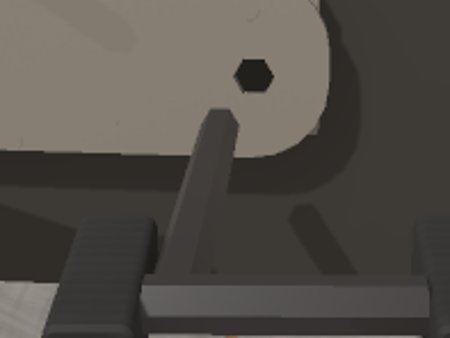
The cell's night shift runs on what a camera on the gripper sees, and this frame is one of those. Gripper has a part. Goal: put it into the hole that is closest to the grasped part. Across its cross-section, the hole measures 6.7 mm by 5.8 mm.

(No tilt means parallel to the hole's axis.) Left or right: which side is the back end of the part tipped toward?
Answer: Right

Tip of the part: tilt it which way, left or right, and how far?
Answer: 4° to the right

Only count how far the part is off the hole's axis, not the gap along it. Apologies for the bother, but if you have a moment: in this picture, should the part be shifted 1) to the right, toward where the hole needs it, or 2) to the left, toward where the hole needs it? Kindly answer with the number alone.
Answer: 1

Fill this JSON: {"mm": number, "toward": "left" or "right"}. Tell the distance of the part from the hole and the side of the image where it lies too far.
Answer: {"mm": 4.0, "toward": "left"}

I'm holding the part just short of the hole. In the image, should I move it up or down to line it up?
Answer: up

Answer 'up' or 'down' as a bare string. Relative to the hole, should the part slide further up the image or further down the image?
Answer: up

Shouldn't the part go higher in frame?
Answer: Yes
